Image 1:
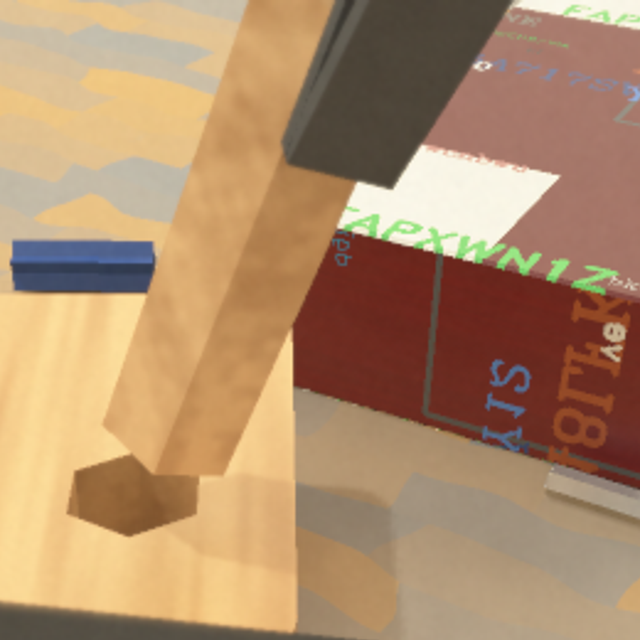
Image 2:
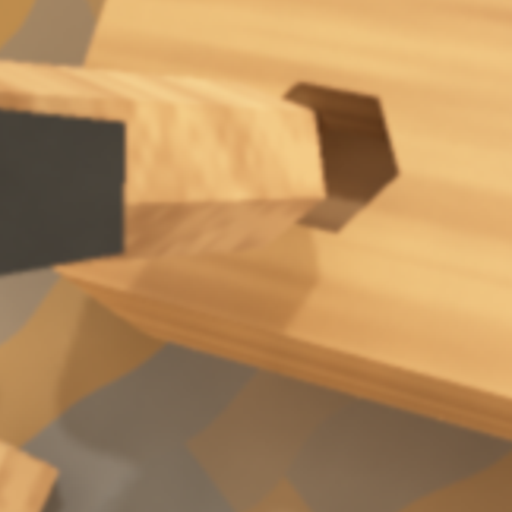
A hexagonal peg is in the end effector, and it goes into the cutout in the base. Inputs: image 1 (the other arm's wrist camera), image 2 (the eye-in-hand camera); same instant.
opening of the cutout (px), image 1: (134, 492)
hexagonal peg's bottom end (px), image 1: (172, 427)
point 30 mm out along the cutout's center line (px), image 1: (116, 266)
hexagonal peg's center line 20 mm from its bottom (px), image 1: (226, 293)
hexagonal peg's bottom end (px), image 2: (252, 165)
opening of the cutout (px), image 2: (317, 156)
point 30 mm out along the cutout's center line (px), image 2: (248, 56)
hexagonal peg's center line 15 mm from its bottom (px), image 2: (179, 165)
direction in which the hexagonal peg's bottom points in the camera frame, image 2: [0.62, -0.01, 0.78]
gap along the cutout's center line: 11.2 mm
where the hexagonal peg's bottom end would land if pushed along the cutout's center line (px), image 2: (277, 196)
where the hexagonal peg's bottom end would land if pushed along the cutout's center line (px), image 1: (176, 506)
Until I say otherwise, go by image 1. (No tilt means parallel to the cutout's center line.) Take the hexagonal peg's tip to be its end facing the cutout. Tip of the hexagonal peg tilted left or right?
Left
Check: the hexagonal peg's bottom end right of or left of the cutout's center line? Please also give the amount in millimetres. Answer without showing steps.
5.1 mm right
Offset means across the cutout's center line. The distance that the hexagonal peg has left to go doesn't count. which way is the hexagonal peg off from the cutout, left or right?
right
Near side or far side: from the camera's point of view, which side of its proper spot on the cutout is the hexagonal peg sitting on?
Near side
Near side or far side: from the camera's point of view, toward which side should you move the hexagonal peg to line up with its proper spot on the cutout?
Far side
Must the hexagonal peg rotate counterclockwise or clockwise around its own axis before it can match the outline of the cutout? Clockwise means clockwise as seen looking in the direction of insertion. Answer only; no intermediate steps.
counterclockwise
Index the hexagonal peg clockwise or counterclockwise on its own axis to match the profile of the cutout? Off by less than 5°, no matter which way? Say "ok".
counterclockwise
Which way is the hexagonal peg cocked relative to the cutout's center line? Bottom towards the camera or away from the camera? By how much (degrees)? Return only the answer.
11° away
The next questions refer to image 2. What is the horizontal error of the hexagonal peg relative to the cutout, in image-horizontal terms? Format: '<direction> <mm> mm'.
left 4.6 mm
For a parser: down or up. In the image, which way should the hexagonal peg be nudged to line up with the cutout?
up
